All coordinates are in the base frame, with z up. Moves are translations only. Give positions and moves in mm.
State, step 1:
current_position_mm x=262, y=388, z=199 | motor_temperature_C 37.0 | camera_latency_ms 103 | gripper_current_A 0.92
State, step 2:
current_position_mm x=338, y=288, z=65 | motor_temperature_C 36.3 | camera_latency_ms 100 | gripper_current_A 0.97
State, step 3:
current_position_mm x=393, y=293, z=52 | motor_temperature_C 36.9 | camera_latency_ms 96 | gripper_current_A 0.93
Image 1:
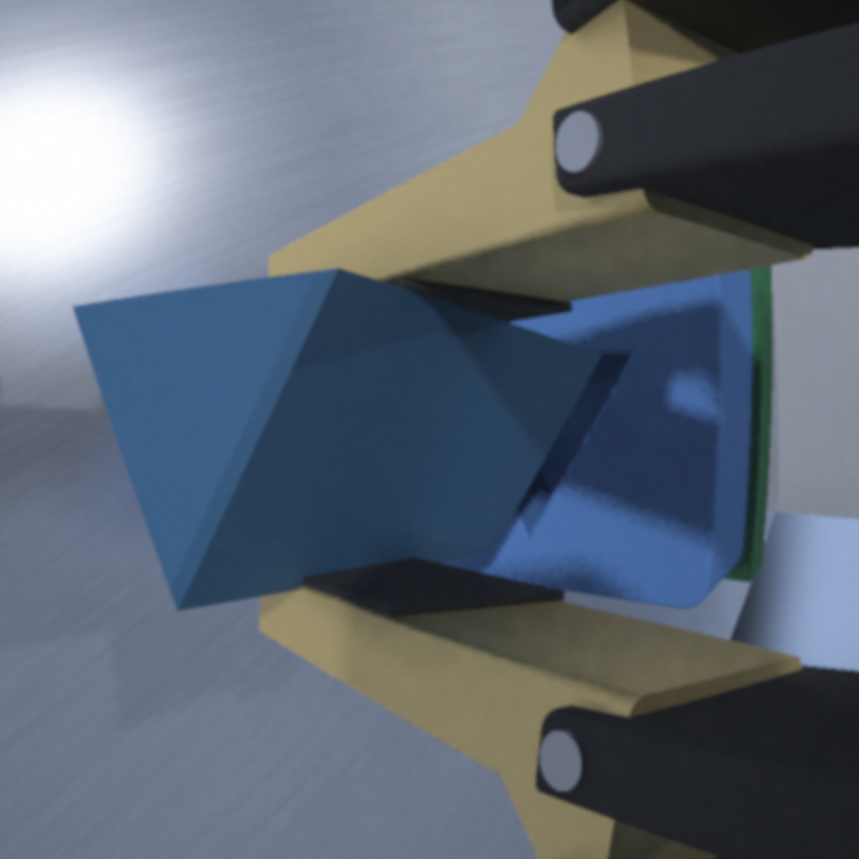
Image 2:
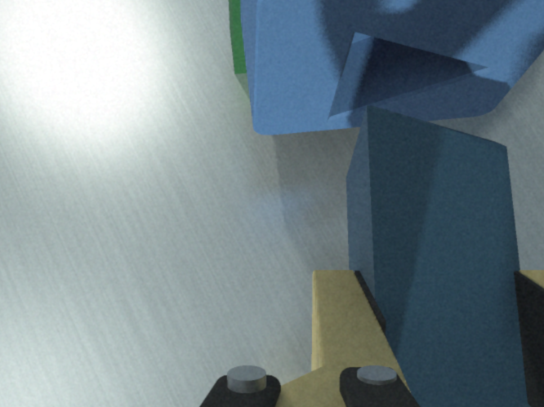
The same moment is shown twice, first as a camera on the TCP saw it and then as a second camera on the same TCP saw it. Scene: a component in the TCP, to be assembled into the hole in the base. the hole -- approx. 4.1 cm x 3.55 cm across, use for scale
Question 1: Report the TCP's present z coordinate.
52 mm
